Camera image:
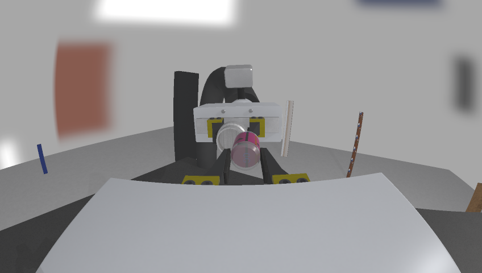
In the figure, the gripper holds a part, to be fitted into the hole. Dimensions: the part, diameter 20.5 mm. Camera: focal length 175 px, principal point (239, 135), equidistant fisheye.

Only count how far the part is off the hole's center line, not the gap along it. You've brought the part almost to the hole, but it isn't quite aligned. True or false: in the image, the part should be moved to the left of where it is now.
True
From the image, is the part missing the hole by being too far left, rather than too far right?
No
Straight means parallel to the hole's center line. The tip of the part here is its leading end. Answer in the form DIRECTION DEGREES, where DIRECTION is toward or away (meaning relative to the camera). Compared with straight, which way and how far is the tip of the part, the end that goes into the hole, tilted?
toward 4
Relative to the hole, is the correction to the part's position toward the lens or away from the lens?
Away from the lens
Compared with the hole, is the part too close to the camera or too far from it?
Too close
